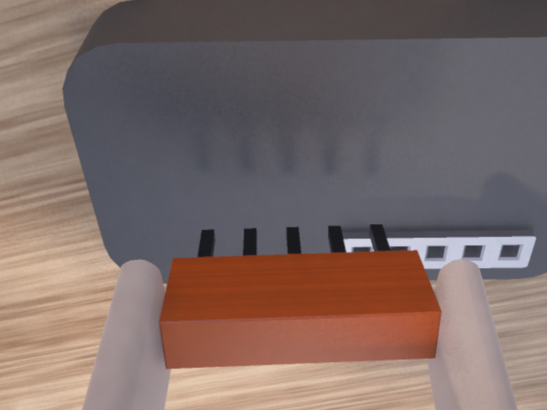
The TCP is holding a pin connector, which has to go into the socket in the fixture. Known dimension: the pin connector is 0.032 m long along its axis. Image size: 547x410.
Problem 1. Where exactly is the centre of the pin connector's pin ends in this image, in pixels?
(292, 232)
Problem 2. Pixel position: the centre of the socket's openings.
(436, 253)
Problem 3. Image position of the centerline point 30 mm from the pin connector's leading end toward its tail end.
(300, 331)
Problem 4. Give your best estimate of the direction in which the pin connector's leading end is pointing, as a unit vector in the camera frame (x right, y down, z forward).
[-0.05, -0.51, 0.86]
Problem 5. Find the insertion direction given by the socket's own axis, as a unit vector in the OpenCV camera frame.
[-0.01, -0.66, 0.75]
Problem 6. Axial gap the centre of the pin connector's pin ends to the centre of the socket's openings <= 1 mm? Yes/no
No
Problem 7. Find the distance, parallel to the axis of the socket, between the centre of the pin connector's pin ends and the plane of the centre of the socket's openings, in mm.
8.4 mm
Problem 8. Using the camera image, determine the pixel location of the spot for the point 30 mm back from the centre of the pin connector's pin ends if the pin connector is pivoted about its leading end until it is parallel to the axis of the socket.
(292, 358)
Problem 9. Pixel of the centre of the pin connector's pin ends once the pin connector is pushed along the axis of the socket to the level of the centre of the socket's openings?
(292, 204)
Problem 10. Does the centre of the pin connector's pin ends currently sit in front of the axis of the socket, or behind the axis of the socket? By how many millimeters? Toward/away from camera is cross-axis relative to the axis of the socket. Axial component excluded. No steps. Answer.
In front, 18.7 mm
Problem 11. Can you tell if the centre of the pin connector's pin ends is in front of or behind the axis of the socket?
In front
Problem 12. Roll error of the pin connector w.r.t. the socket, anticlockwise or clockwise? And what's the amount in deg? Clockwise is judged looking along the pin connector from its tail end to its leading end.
Clockwise, 0.6 degrees
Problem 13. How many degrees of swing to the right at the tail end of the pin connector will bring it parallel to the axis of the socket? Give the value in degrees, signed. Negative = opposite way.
-4.2
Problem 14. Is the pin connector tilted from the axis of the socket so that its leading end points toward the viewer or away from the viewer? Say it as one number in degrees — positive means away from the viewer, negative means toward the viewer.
+10.6
